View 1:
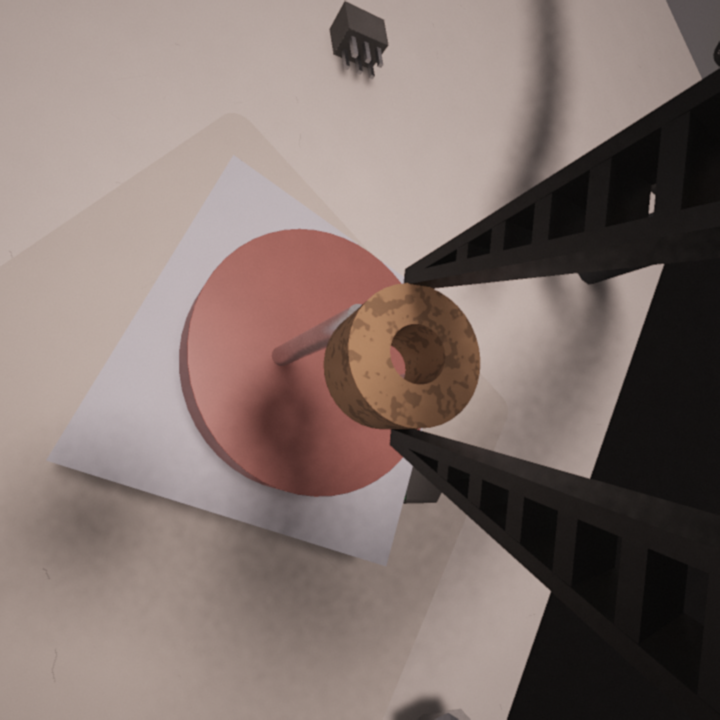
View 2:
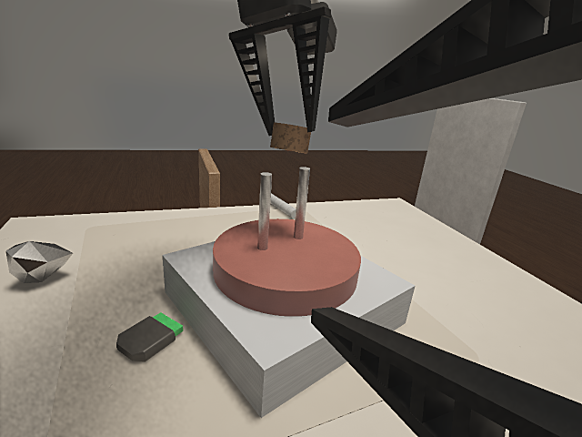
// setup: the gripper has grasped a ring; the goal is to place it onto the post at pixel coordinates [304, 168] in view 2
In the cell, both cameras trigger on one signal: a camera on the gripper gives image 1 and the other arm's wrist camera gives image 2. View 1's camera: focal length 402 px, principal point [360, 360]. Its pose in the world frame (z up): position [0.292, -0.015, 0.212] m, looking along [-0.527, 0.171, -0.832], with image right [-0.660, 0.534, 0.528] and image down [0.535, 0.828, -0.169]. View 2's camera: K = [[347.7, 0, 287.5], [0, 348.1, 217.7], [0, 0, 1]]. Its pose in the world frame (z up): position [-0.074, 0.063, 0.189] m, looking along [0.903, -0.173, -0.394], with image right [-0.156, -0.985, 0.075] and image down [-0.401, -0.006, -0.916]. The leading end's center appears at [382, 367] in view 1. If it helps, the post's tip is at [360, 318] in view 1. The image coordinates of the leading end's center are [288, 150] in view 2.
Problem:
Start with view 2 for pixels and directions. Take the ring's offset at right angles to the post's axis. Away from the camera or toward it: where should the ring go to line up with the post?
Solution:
Toward it
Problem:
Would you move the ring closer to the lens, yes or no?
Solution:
Yes
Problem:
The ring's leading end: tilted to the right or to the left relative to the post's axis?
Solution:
Left
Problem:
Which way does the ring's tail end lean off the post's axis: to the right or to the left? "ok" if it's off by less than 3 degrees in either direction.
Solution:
Right
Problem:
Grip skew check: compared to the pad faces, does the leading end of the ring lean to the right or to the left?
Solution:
Left
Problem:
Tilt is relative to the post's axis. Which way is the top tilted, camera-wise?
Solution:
Away from the camera.
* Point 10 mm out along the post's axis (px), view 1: [378, 309]
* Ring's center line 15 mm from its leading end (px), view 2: [291, 133]
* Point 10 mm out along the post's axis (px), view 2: [306, 157]
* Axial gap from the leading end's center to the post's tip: 12.8 mm
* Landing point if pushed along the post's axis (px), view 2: [287, 164]
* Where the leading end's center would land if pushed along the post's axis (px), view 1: [358, 374]
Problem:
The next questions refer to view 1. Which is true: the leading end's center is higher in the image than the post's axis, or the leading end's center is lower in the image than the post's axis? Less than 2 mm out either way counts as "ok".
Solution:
Lower
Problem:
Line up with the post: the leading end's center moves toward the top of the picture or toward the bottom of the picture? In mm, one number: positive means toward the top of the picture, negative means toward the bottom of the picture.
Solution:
16.1
